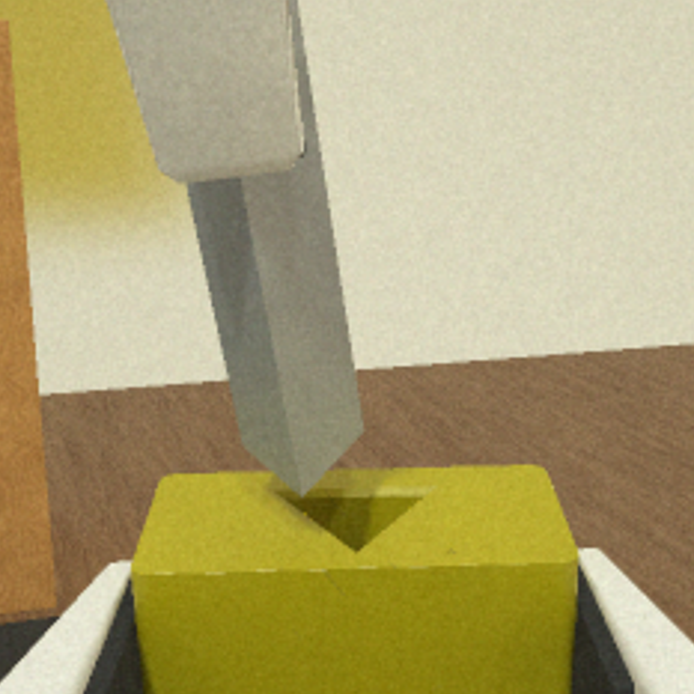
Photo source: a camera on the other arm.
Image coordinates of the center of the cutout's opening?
(355, 508)

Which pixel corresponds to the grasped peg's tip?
(303, 460)

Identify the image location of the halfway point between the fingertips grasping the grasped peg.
(241, 141)

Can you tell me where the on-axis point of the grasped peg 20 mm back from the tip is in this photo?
(274, 304)

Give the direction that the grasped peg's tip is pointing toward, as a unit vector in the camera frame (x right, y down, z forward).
[0.11, 0.85, 0.52]

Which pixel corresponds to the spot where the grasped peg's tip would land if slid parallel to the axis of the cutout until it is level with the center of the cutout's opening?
(306, 523)

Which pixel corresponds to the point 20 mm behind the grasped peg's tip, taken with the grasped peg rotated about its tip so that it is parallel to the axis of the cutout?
(296, 292)

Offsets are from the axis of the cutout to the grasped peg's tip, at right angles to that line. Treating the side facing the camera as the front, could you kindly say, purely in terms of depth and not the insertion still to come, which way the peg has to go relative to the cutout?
Toward the back

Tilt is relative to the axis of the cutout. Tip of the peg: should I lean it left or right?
Left.

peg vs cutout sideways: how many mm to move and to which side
6.0 mm, right

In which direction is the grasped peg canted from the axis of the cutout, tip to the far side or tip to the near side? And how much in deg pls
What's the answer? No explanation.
9 degrees to the far side

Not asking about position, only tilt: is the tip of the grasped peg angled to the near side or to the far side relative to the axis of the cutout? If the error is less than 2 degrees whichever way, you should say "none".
far side
